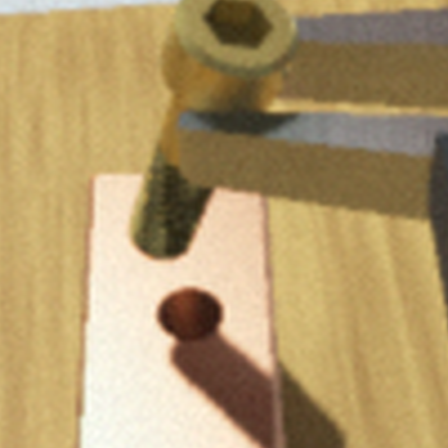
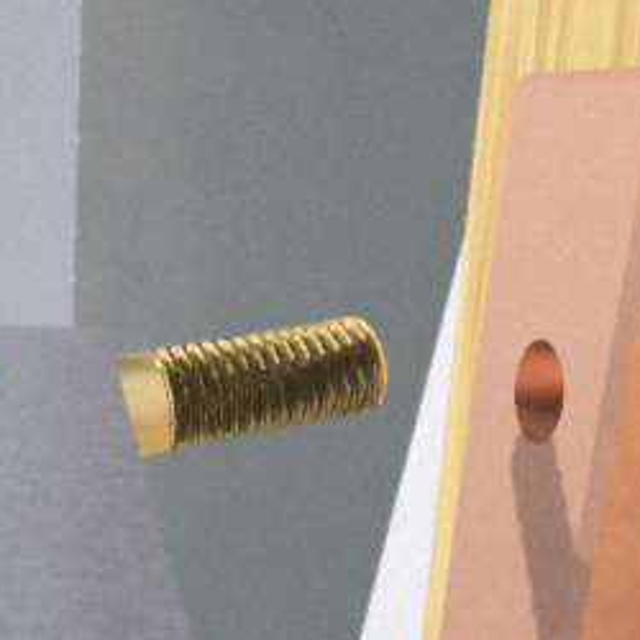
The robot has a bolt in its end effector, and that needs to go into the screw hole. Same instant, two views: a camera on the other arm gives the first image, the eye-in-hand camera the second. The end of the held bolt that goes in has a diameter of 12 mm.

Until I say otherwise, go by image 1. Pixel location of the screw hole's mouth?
[189, 313]
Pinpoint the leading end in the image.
[160, 234]
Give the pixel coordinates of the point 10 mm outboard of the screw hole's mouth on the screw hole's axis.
[188, 277]
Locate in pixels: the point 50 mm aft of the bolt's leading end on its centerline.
[228, 47]
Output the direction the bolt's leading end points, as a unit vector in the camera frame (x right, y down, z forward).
[-0.19, 0.62, 0.76]
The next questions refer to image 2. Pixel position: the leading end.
[362, 364]
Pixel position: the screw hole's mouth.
[538, 391]
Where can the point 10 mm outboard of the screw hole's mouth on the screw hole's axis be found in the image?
[454, 389]
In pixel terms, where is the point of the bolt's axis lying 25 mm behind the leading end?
[167, 399]
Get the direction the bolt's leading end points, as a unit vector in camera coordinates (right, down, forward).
[0.96, -0.17, 0.23]
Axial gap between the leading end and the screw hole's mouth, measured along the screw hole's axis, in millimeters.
19.7 mm
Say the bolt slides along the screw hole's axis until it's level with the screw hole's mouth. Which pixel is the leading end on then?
[523, 368]
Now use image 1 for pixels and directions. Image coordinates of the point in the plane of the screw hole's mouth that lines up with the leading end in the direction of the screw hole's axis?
[164, 307]
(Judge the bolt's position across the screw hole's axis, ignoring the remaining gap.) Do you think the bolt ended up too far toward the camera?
No
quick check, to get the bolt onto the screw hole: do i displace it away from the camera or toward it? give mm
toward the camera, 1.8 mm
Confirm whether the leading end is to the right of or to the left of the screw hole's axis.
Left
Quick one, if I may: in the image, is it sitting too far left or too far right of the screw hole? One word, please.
left
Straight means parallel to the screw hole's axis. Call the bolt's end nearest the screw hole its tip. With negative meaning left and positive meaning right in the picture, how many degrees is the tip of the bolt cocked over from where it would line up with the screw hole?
-14°
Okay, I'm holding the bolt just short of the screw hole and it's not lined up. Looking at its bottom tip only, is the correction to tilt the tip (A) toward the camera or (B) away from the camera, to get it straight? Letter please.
A
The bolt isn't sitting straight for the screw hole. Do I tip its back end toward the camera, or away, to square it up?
Away
